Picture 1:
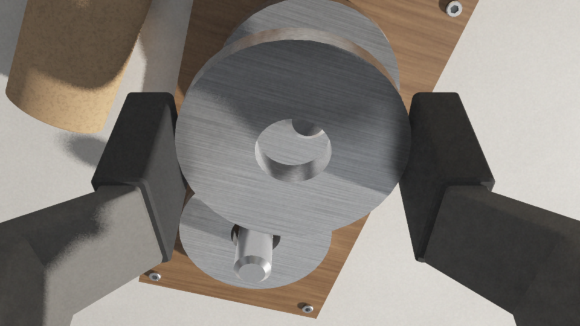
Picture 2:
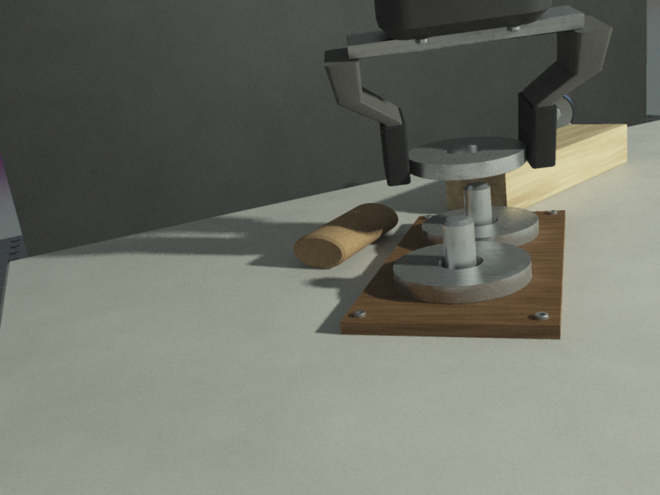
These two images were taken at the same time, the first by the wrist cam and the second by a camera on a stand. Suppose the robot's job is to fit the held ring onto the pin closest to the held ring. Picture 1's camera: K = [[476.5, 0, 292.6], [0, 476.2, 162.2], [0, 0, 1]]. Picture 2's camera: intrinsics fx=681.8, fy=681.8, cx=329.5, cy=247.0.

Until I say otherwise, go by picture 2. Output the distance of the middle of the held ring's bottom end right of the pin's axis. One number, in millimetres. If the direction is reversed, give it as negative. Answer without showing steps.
-3.9

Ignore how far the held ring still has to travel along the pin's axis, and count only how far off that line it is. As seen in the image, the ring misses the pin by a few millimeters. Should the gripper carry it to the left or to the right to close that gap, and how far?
To the right, 3.9 mm

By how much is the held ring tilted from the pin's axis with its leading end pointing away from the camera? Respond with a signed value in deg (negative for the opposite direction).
3.0
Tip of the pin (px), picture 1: (308, 121)
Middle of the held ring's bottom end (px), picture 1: (293, 135)
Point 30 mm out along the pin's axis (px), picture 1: (312, 195)
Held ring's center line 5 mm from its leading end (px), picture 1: (293, 147)
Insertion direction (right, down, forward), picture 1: [0.00, -0.54, 0.84]
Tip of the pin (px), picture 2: (476, 183)
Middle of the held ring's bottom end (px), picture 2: (465, 164)
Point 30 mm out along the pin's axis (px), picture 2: (471, 114)
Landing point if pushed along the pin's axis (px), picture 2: (467, 184)
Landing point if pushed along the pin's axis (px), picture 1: (293, 117)

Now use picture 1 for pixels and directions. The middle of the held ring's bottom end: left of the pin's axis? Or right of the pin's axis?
Left

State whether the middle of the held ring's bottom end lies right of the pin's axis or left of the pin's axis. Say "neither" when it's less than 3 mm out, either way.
Left
